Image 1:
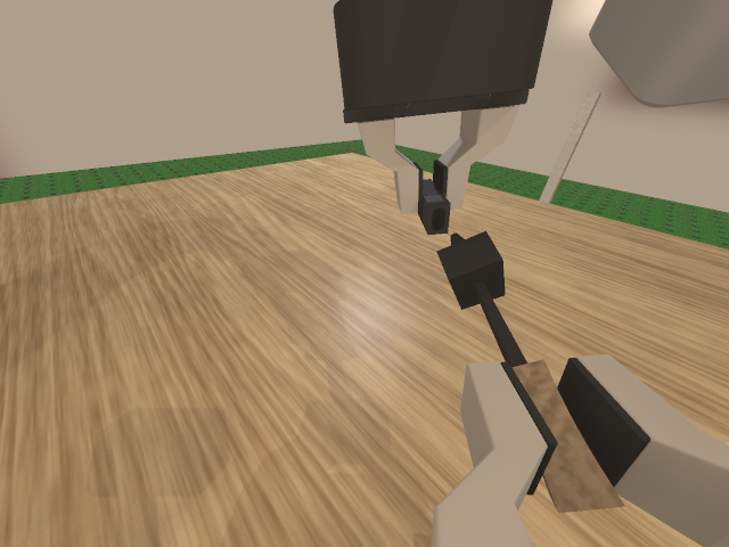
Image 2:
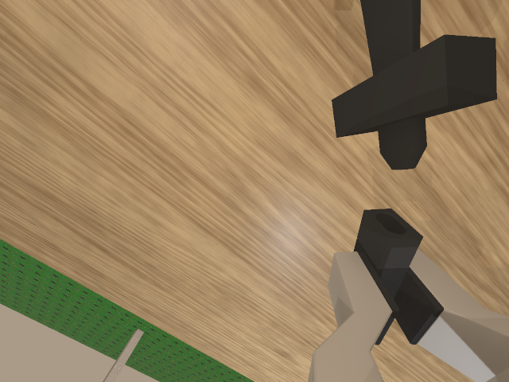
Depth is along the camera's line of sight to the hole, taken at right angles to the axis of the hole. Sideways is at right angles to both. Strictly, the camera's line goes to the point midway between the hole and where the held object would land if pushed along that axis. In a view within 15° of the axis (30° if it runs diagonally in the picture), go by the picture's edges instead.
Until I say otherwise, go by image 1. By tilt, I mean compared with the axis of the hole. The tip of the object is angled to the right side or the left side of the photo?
It is angled to the left side.
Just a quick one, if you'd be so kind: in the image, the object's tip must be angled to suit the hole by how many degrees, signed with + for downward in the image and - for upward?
+20.0°
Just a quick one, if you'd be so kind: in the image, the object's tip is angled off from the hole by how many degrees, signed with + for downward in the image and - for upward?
-20.0°
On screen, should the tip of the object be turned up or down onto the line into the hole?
down
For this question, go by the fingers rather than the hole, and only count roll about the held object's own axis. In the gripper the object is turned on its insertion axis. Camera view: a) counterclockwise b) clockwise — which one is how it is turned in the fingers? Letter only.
a
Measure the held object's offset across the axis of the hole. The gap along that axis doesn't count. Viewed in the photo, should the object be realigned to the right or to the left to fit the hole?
Left
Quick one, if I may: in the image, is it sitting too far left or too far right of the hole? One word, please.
right
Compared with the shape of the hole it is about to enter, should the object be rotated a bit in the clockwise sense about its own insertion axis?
Yes
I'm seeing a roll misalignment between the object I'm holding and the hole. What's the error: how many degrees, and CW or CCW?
23.1° CCW
